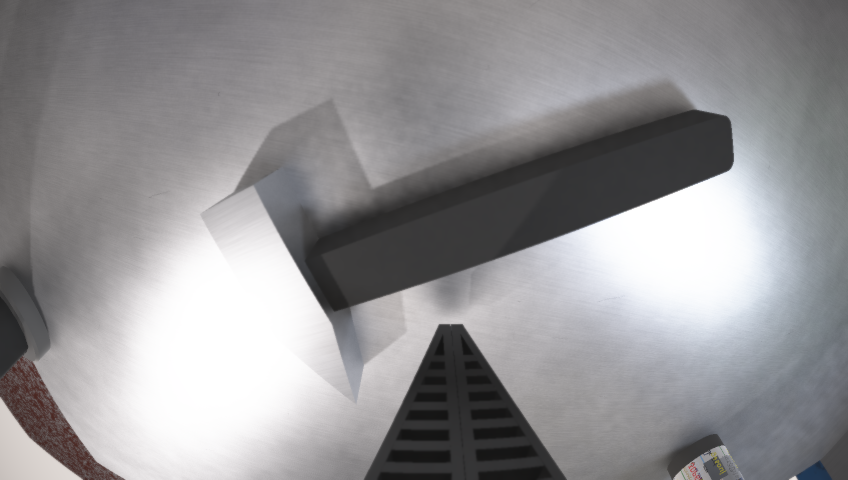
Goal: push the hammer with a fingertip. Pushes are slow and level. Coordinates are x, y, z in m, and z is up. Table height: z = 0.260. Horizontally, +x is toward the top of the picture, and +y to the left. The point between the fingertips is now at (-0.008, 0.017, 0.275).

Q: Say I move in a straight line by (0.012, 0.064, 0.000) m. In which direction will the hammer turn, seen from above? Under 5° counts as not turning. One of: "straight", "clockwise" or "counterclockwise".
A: clockwise
